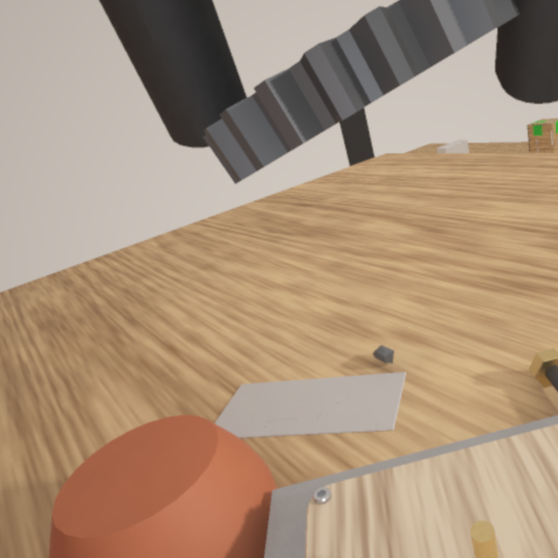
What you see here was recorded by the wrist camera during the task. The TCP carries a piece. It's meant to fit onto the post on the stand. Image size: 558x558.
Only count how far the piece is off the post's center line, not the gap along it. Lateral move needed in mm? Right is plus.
5.2 mm
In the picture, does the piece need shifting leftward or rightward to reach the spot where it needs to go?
It needs shifting rightward.
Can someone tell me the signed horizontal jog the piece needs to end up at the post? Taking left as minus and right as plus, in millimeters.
+5.2 mm
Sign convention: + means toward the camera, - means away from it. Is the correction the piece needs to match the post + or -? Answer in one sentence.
The correction is +.
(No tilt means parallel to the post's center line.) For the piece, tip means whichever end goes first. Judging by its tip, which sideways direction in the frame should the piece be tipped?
Left
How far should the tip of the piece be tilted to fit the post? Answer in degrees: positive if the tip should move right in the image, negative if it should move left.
-18°
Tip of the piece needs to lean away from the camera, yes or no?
Yes
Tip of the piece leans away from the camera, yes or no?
No
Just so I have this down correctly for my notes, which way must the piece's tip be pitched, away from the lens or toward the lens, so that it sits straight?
Away
